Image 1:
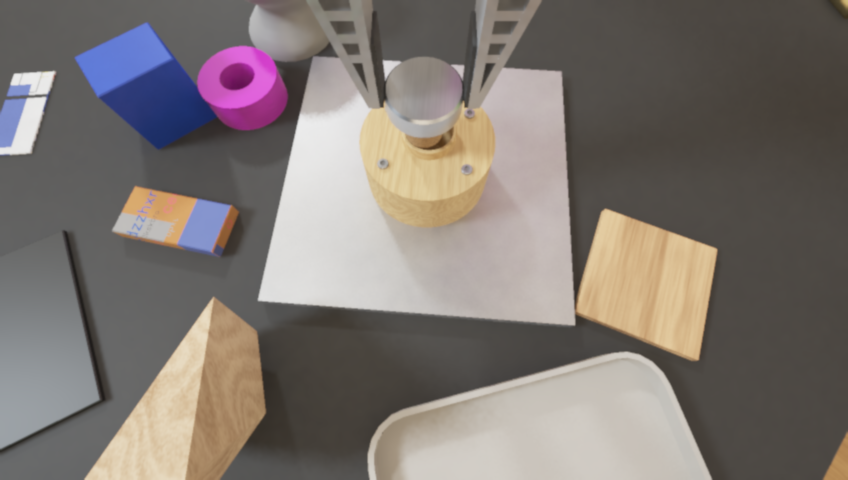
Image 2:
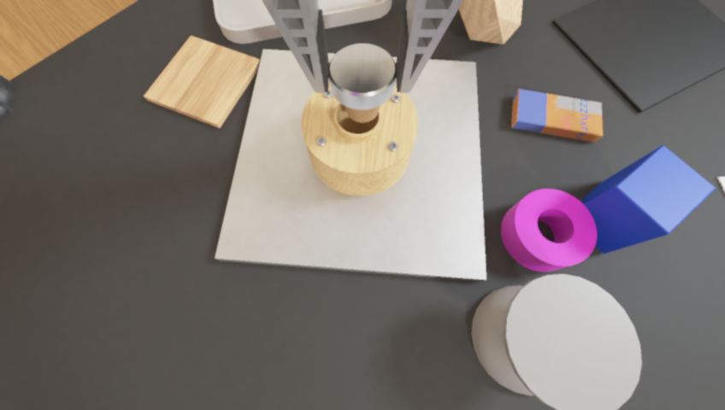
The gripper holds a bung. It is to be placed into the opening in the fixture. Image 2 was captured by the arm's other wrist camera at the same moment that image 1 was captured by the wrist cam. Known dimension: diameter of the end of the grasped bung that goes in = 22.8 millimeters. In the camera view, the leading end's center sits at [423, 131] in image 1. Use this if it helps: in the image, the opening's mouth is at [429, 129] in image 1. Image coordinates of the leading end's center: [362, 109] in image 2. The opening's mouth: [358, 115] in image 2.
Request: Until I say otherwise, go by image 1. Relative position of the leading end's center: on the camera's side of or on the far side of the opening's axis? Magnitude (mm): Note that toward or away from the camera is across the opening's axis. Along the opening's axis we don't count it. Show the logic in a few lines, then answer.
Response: Image 1: leading end at [423, 131], opening at [429, 129]
Image 2: leading end at [362, 109], opening at [358, 115]
Let g be the gap along the axis, d the offset away from image 1's camera, and s the offset to the right in image 1
s ≈ -2.5 mm
In image 1 it looks -1.1 mm out along the axis: 0.59 g + 0.81 d + 0.01 s = -1.1
In image 2 it looks 3.2 mm out along the axis: 0.57 g - 0.82 d + 0.03 s = 3.2
Solving: g = 1.9 mm, d = -2.7 mm
=> camera's side, 2.7 mm
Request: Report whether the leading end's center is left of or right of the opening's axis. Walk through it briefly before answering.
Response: Leading end at [423, 131], opening at [429, 129]
Gap along the axis ≈ 1.9 mm
Pushed straight in, it lands at [423, 133]
Its miss has a component of 5.3 px left
Scale that way ≈ 2.13 px/mm
Offset = 5.3 / 2.13 = 2.5 mm
=> left
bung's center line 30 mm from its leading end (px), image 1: [424, 87]
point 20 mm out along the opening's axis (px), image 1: [429, 100]
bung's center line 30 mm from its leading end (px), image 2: [362, 67]
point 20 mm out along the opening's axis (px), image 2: [357, 91]
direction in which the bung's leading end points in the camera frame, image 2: [0.00, 0.38, 0.92]
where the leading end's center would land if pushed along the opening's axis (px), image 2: [362, 111]
